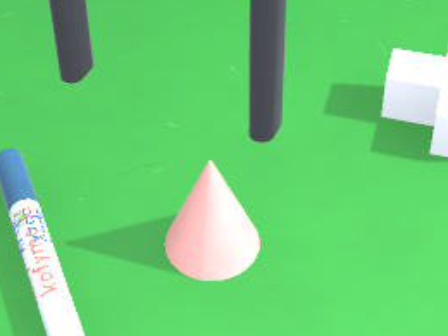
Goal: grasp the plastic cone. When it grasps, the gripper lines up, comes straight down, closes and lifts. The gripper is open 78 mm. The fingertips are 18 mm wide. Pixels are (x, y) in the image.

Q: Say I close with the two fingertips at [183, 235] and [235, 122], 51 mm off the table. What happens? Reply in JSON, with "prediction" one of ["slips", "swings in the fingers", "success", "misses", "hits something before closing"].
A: {"prediction": "success"}
